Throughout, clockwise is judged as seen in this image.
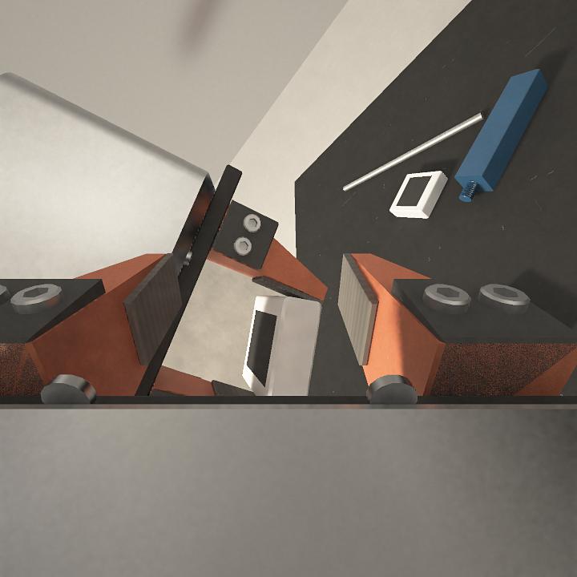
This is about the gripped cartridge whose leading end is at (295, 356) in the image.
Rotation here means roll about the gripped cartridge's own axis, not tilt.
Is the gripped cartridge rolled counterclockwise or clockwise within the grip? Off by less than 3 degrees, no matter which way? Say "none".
counterclockwise

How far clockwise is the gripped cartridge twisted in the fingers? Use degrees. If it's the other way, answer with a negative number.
-12

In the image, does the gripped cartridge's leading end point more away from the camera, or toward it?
toward
